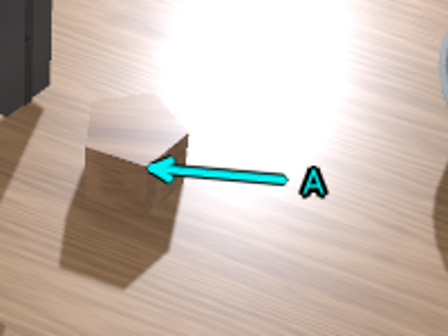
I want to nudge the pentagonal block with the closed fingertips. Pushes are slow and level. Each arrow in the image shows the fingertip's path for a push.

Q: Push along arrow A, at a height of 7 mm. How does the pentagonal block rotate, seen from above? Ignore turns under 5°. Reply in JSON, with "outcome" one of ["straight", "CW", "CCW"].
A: {"outcome": "straight"}
